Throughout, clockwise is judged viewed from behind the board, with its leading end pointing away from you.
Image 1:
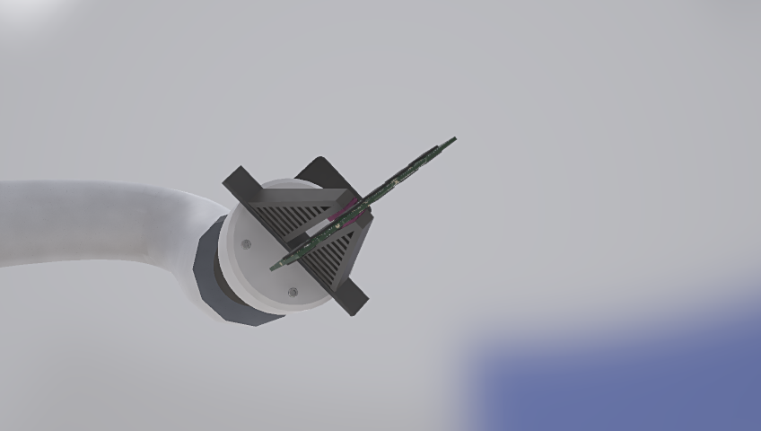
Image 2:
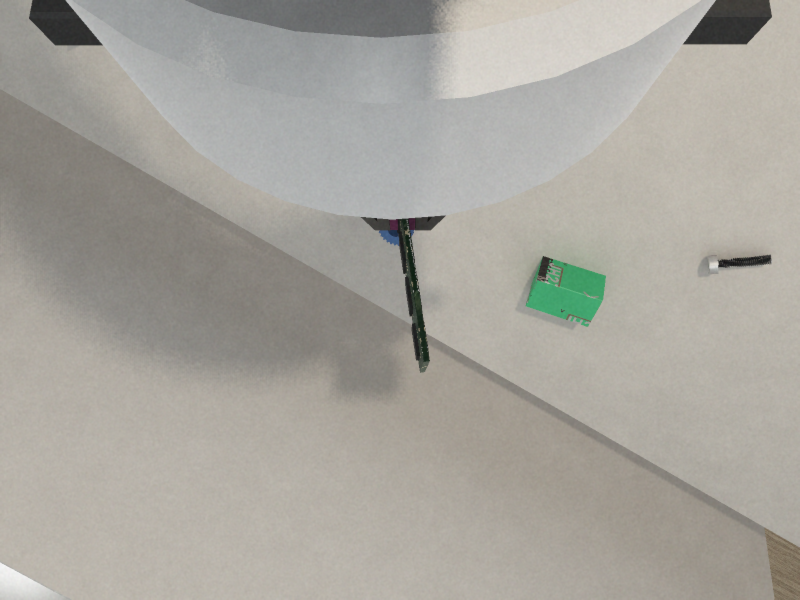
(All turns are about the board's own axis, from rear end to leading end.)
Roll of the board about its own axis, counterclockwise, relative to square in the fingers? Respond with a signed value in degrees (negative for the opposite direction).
8.6

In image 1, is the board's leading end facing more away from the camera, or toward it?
Toward
